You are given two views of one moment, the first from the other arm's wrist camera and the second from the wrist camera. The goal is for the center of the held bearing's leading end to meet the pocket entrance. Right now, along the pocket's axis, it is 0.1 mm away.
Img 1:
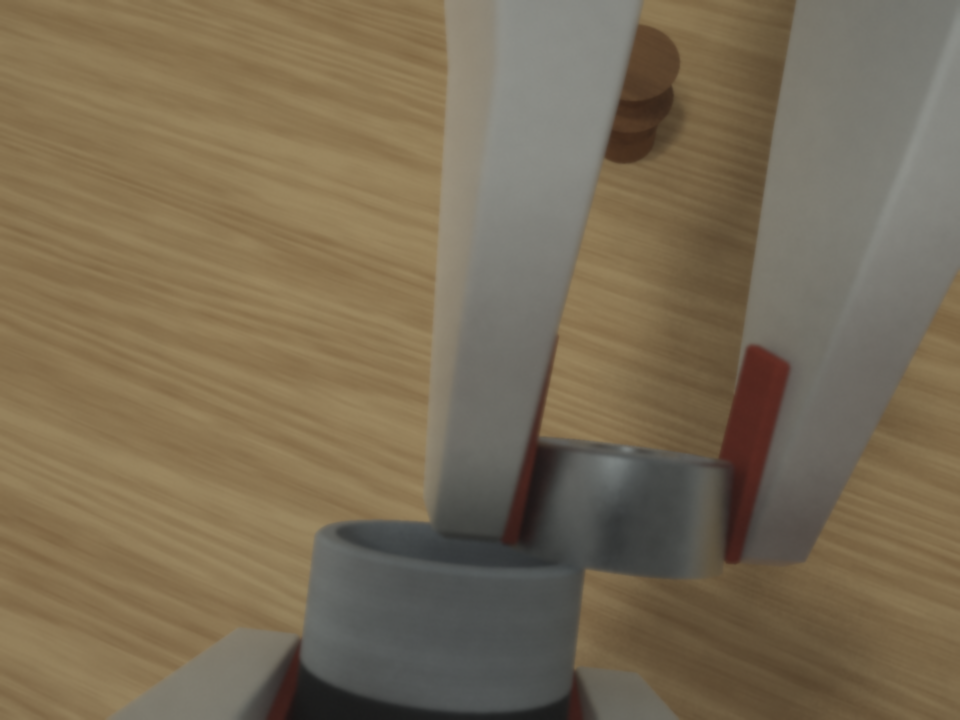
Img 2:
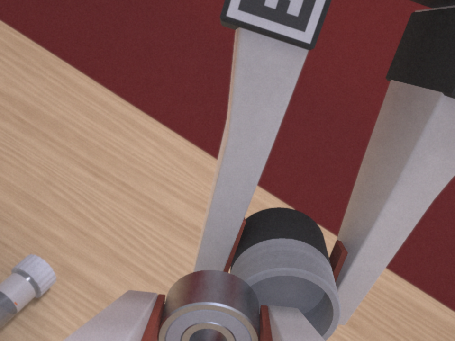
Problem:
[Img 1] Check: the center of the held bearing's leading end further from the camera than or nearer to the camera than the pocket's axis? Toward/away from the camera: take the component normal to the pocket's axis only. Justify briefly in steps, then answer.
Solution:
Img 1: leading end at (612, 554), pocket at (451, 543)
Img 2: leading end at (212, 307), pocket at (284, 314)
Let g be the gap along the axis, d the offset away from img 1's camera, and s the offset to the right in img 1
s ≈ 14.2 mm
In img 1 it looks 0.7 mm out along the axis: 0.99 g + 0.16 d - 0.01 s = 0.7
In img 2 it looks -2.2 mm out along the axis: 0.68 g + 0.64 d - 0.36 s = -2.2
Solving: g = 0.1 mm, d = 4.4 mm
Final answer: Further

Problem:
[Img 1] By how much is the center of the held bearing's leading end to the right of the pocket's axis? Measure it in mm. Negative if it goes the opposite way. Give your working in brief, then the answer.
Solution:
Leading end at (612, 554), pocket at (451, 543)
Gap along the axis ≈ 0.1 mm
Pushed straight in, it lands at (612, 556)
Its miss has a component of 161.5 px to the right
Scale that way ≈ 11.4 px/mm
Offset = 161.5 / 11.4 = 14.2 mm
Final answer: 14.2

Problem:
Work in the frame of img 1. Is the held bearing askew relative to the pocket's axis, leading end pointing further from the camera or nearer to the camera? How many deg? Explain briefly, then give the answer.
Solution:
If it were straight, the held bearing would be seen about 81° from end-on
It's seen about 81° from end-on
Its back end leans 81 - 81 = 0°
Final answer: 0°

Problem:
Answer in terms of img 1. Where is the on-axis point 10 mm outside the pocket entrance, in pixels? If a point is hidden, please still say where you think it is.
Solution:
(464, 427)

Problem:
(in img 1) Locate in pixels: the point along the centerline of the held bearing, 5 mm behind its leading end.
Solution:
(618, 498)

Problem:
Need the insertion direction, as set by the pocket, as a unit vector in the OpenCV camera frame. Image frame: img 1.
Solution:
[-0.12, 0.99, -0.03]

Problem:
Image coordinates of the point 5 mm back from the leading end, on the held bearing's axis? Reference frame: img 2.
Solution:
(210, 325)

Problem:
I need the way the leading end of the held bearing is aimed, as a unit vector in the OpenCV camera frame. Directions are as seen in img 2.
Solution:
[0.05, -0.43, 0.90]

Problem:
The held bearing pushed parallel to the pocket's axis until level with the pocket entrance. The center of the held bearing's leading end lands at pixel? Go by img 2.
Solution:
(212, 307)

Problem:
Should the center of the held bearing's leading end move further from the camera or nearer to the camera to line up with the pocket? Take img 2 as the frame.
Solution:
Further

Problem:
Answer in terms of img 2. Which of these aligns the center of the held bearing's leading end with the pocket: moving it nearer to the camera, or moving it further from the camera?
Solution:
Further
